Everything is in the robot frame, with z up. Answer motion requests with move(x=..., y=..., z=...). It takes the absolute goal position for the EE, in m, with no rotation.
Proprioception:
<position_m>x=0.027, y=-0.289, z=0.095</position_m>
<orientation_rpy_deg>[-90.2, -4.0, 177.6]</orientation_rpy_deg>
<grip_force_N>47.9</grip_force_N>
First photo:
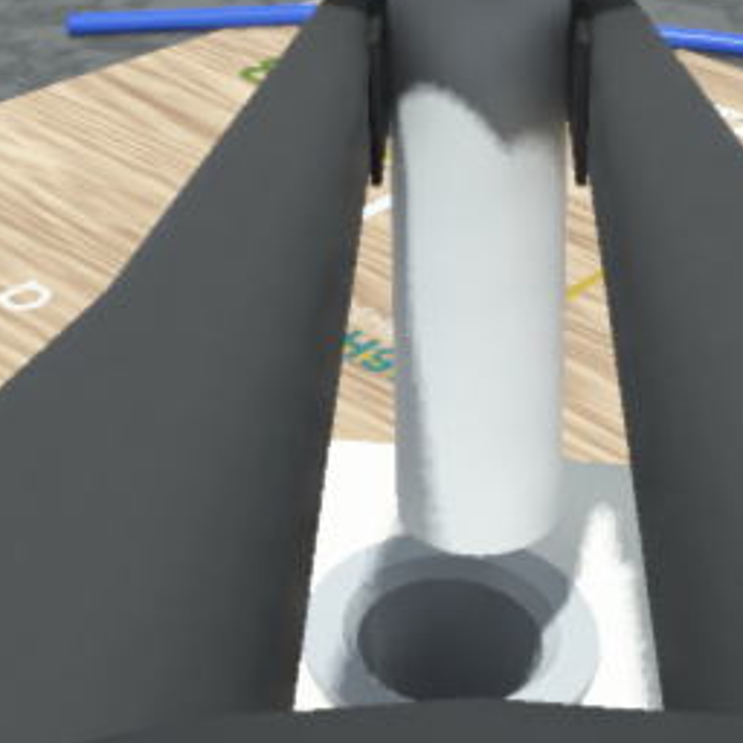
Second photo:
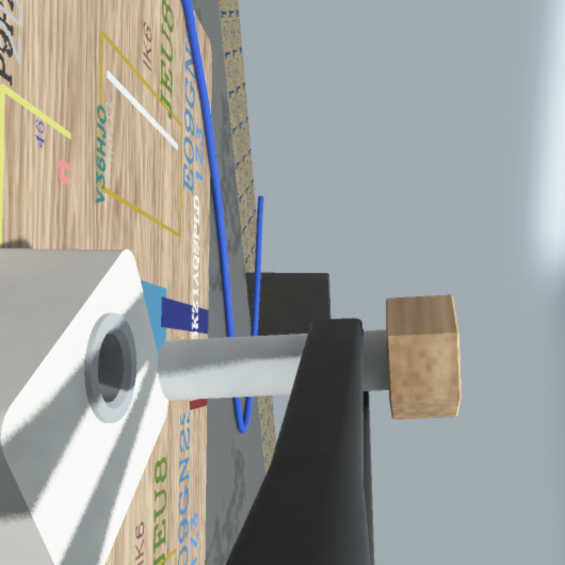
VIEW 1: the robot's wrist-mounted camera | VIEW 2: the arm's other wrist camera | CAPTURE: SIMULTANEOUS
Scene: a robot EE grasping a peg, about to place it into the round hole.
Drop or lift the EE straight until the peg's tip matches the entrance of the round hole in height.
move(x=0.027, y=-0.289, z=0.082)
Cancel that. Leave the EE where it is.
move(x=0.027, y=-0.289, z=0.095)
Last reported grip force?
47.9 N
